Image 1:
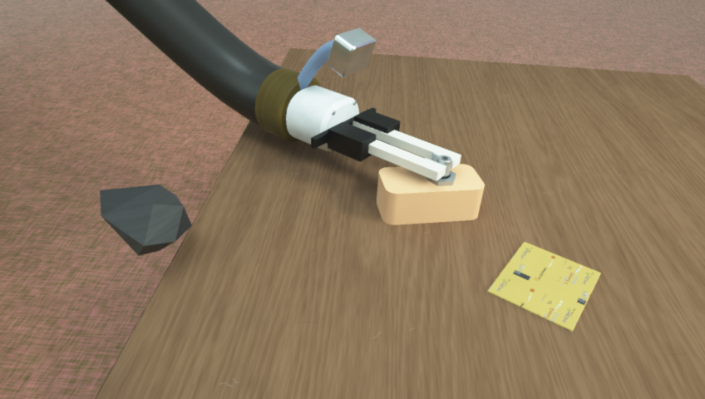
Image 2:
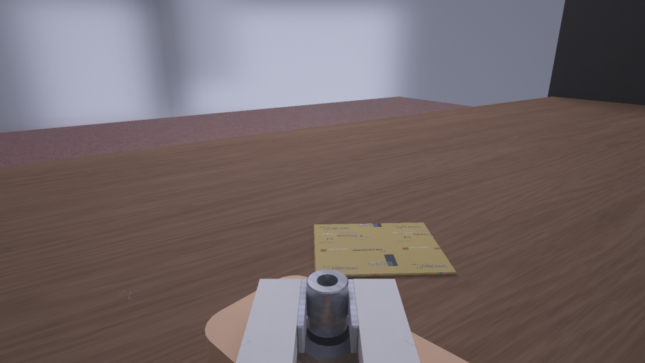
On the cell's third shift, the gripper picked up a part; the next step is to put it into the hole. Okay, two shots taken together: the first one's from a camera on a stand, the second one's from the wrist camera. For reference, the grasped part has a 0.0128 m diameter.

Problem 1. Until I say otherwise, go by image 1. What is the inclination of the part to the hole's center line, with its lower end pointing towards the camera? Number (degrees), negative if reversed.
0
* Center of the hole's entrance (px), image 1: [441, 174]
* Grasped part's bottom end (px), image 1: [442, 173]
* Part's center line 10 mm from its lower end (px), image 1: [443, 163]
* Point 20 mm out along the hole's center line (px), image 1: [445, 155]
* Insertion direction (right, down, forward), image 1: [-0.05, 0.83, 0.55]
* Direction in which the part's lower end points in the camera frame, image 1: [-0.04, 0.83, 0.55]
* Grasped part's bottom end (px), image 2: [327, 323]
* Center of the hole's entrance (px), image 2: [328, 327]
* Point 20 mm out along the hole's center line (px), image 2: [328, 272]
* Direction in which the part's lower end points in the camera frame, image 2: [0.00, 0.95, 0.33]
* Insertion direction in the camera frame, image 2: [0.00, 0.95, 0.32]
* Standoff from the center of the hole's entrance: 1.5 mm
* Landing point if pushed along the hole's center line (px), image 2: [327, 327]
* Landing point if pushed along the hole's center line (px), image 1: [442, 174]
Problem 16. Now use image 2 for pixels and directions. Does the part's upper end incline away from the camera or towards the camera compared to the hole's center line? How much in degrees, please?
0°
